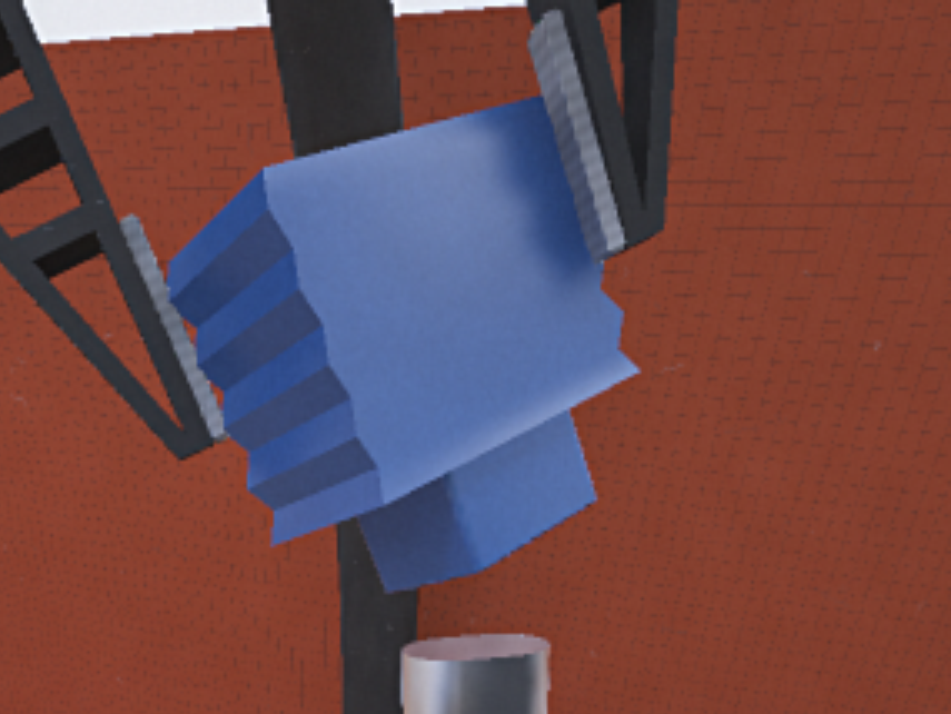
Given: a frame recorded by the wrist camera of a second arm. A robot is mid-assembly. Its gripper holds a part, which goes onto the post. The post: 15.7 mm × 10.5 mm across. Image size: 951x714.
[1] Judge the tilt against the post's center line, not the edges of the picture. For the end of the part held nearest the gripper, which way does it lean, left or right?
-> left
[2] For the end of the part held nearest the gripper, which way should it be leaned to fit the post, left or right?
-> right
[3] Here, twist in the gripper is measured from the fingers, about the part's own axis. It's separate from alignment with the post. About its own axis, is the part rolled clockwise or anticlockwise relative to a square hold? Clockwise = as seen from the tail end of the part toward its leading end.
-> anticlockwise
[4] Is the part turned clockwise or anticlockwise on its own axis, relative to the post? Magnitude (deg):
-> 31° anticlockwise
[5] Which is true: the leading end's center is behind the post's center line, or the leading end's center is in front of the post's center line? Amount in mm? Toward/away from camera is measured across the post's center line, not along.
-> 6 mm behind
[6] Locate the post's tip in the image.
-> [475, 646]
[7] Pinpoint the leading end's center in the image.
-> [490, 548]
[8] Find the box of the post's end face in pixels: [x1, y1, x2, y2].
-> [402, 633, 549, 661]
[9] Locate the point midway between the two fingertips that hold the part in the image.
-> [414, 349]
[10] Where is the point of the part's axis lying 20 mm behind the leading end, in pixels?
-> [424, 361]
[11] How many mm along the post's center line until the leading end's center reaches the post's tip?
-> 9 mm
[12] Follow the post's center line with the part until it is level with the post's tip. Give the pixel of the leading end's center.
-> [488, 634]
